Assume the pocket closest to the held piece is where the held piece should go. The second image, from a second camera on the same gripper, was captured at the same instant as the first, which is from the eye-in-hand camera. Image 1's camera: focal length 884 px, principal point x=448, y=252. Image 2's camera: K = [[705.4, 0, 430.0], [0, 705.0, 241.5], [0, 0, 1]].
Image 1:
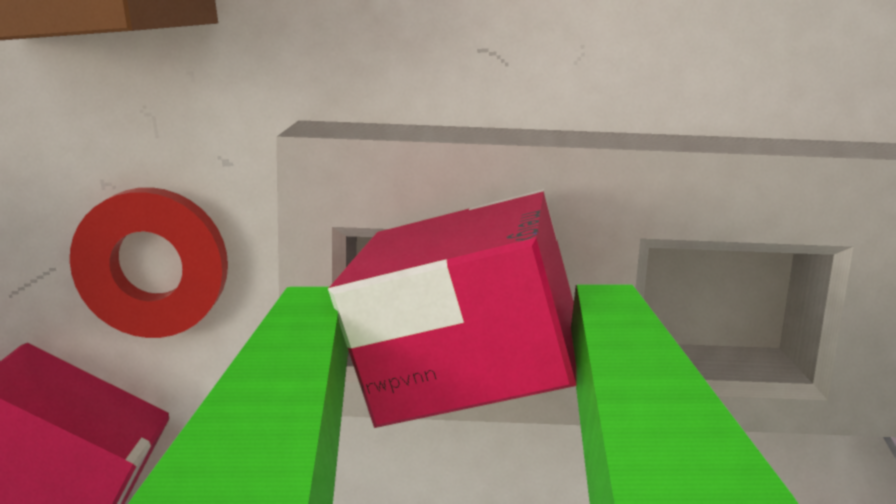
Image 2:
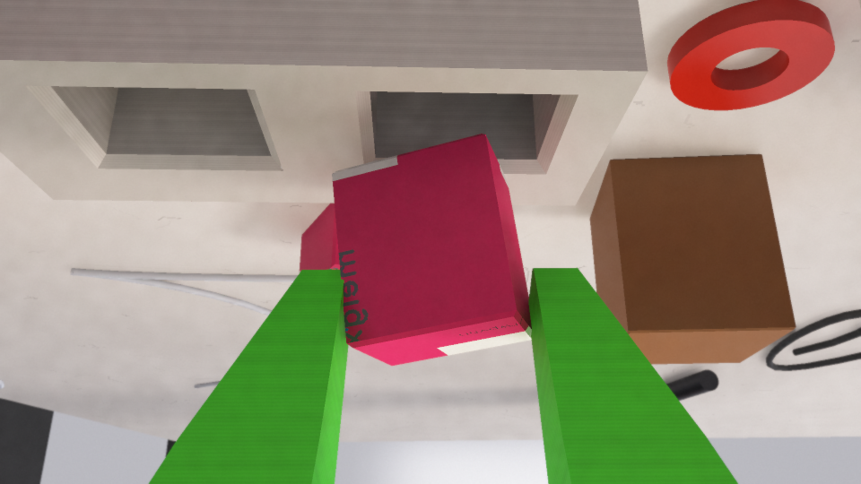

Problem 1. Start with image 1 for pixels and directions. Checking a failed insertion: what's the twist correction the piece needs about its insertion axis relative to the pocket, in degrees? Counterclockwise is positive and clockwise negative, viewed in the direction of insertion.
-18°

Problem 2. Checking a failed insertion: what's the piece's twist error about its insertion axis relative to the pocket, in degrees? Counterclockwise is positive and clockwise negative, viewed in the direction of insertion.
18°

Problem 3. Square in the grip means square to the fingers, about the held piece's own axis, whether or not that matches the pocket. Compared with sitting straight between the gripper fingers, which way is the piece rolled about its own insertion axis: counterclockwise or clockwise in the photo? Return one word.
counterclockwise

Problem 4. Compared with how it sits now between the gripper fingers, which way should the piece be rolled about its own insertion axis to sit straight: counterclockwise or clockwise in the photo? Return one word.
clockwise

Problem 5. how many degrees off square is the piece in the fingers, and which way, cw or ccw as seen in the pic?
16° ccw

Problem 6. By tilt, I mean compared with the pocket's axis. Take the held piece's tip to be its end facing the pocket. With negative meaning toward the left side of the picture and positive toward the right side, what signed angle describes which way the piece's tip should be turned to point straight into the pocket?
-7°

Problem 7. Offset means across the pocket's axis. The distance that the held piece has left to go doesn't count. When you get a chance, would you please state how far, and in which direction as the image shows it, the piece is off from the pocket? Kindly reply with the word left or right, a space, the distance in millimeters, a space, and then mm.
right 6.5 mm

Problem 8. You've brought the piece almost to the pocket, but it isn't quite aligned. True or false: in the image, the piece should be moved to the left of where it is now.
True

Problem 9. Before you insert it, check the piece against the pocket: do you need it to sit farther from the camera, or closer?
Farther
